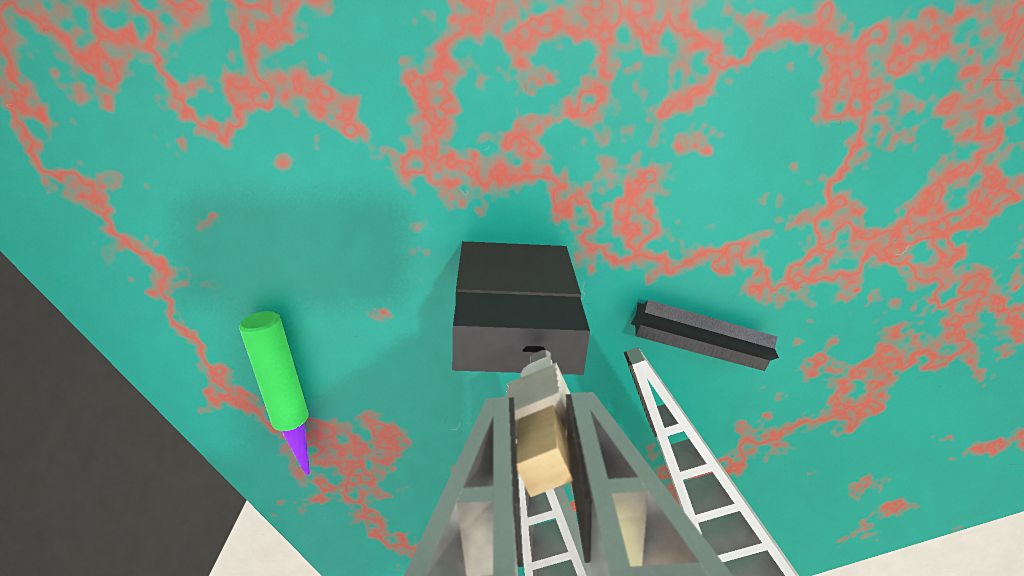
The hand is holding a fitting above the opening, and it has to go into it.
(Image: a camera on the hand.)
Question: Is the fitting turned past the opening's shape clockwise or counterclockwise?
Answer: counterclockwise
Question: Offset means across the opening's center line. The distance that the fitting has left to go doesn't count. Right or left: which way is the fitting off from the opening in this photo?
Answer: It's off to the right.
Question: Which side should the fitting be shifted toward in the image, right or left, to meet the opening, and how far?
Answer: Left, 1.2 mm
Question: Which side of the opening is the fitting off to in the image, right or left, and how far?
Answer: Right, 1.2 mm
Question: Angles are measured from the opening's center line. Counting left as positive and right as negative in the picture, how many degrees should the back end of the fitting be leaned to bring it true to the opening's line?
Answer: -2°
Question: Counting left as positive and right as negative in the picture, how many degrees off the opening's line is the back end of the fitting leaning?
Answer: 2°
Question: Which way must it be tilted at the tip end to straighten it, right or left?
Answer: left
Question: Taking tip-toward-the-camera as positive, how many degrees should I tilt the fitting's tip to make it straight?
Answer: 17 degrees
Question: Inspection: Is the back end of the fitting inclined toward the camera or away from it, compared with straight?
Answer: The back end is inclined 17° toward the camera.
